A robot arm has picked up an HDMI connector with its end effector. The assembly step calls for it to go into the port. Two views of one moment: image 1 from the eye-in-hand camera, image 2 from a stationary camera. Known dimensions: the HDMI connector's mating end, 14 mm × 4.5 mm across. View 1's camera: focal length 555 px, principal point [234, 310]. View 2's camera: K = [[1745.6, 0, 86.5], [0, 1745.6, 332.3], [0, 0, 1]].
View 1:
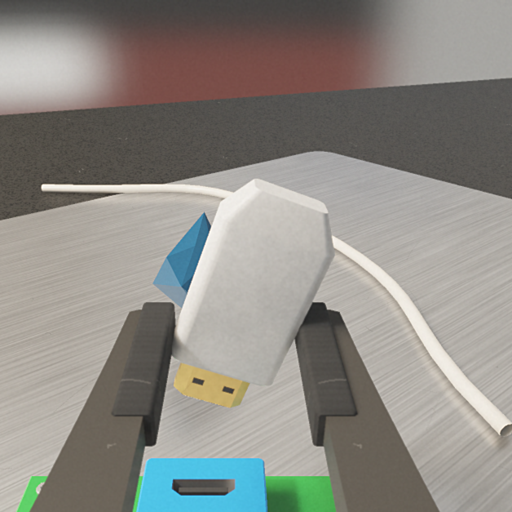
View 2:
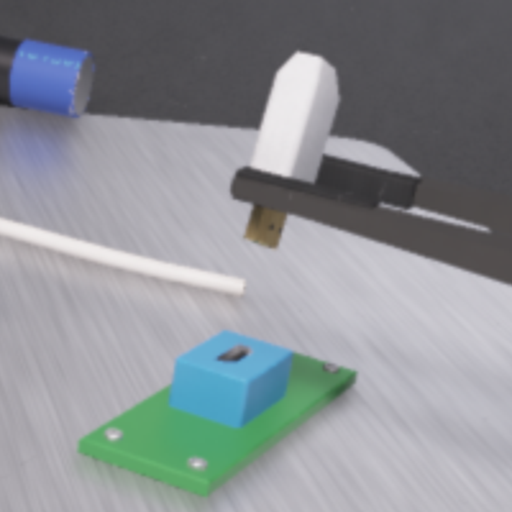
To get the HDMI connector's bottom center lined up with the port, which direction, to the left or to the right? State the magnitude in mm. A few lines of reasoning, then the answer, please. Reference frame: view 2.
Bottom at [261, 244], port at [235, 354]
Gap along the axis ≈ 27.0 mm
Pushed straight in, it lands at [242, 353]
Its miss has a component of 6.3 px to the right
Scale that way ≈ 4.28 px/mm
Offset = 6.3 / 4.28 = 1.5 mm
So: 1.5 mm left

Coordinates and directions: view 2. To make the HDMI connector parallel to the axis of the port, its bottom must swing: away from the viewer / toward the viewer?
away

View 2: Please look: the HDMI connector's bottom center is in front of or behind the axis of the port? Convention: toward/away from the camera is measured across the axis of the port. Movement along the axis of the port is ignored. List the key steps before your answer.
View 2: bottom at [261, 244], port at [235, 354]
View 1: bottom at [206, 395], port at [203, 487]
Let g be the gap along the axis, d the offset away from view 2's camera, and s the offset to the right in view 2
s ≈ 1.5 mm
In view 2 it looks 25.8 mm out along the axis: 0.94 g + 0.34 d = 25.8
In view 1 it looks 1.4 mm across the axis (right is positive): 0.96 d + 0.28 s = 1.4
Solving: g = 27.1 mm, d = 1.0 mm
So: behind

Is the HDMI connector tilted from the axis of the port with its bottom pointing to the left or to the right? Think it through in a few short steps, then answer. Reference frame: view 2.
Bottom at [261, 244]
30 mm back along its center line: [299, 119]
If it were straight, that would be at [284, 117]
The difference has a component of 14.8 px to the right
At about 4.43 px/mm, that's 14.8 / 4.43 = 3.3 mm
Its top leans asin(3.3 / 30) = 6° that way, so its bottom points to the left
So: left

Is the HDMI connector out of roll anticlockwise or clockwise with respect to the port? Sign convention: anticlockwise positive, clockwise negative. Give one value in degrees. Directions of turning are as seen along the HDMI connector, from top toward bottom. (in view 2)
0
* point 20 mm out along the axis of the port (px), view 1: [200, 418]
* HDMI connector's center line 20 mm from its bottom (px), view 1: [241, 313]
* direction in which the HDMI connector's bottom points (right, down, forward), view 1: [-0.34, 0.82, 0.46]
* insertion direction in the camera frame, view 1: [0.00, 0.87, 0.50]
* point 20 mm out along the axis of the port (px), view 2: [250, 273]
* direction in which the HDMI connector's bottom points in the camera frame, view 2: [-0.28, 0.96, 0.03]
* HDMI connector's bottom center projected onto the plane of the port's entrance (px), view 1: [209, 490]

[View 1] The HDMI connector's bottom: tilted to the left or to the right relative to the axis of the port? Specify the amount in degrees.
20 deg left

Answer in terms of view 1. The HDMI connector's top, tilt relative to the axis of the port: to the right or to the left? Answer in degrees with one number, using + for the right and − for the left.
20

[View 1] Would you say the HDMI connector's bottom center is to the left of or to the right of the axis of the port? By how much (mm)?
1.4 mm right
